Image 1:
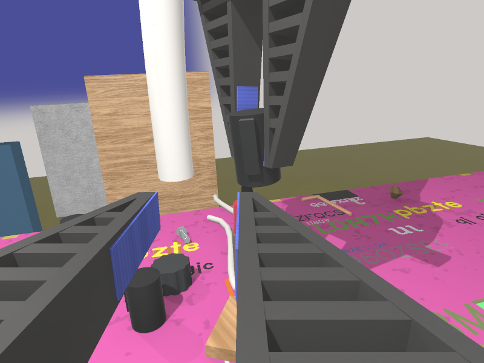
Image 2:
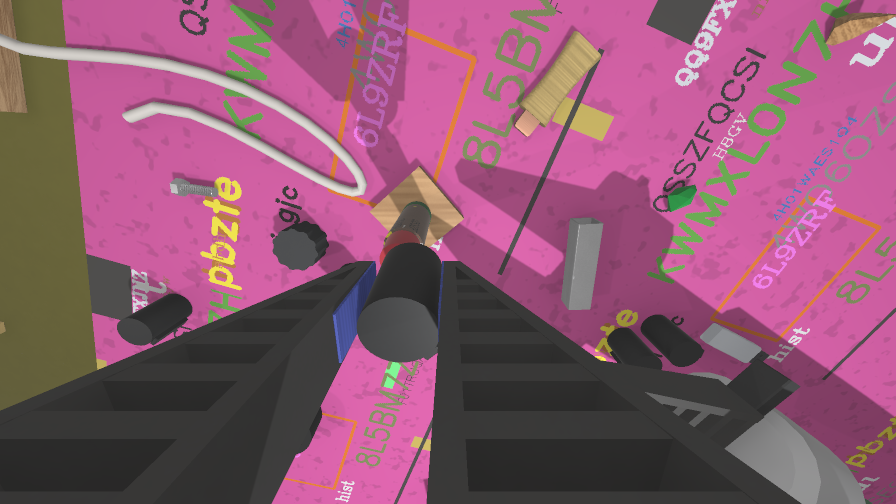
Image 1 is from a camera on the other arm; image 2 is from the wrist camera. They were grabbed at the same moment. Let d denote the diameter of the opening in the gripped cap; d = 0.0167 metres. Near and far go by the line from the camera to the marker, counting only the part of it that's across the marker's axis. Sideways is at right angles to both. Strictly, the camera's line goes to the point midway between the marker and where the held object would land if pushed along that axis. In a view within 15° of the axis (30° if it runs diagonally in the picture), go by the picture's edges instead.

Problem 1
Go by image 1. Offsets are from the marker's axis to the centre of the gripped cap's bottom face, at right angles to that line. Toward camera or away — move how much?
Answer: 5.0 mm away from the camera.
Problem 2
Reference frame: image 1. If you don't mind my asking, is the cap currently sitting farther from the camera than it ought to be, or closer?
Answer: closer
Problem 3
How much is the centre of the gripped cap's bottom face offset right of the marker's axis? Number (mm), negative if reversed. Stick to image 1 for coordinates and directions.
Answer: 6.0
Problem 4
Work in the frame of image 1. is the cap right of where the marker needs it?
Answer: yes
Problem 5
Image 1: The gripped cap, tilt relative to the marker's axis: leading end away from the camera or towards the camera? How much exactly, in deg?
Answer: 3° away
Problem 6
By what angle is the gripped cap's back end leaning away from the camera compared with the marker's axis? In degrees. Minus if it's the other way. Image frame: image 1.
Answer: -3
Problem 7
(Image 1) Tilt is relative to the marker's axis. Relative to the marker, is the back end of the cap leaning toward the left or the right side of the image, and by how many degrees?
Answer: Toward the left side, 4 degrees
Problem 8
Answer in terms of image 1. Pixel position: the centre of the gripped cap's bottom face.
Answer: [259, 179]
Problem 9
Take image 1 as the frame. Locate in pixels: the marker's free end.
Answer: [246, 183]
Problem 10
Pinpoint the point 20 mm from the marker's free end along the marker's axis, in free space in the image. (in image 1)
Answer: [244, 142]
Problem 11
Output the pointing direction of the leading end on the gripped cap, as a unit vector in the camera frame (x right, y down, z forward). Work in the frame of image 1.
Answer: [0.12, 0.93, 0.34]
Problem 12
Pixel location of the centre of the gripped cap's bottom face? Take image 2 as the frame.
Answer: [412, 269]
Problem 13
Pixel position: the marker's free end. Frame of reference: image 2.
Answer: [392, 271]
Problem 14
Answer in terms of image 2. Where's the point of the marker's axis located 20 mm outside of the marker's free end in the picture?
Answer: [380, 300]
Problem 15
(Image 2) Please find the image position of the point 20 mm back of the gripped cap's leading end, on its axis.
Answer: [404, 304]
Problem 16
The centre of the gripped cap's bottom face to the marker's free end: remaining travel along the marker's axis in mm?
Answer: 3.1 mm
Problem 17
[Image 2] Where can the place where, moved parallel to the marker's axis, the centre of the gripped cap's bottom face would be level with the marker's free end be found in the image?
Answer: [413, 265]
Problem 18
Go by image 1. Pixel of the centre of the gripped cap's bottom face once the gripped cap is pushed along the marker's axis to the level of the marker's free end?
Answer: [259, 185]
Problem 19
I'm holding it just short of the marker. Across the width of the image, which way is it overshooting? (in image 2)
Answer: To the right.
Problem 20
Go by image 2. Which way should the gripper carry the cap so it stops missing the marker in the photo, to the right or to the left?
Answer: It should carry it to the left.
